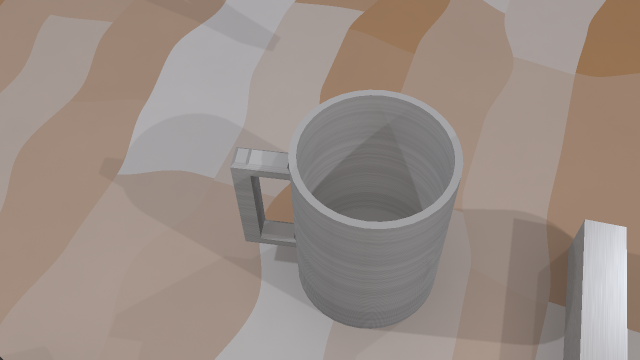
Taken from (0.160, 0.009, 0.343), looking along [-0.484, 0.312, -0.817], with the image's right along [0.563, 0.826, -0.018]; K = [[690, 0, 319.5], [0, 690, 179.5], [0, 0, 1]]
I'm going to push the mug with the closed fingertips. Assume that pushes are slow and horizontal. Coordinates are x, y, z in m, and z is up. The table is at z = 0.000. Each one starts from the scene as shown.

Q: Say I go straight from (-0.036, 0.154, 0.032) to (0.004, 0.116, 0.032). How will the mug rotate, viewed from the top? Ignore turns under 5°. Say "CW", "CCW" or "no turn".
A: CCW

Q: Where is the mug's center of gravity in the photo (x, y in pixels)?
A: (357, 221)

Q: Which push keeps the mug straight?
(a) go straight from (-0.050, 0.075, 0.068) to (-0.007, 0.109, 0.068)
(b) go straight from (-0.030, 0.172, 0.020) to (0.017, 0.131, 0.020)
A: (a)
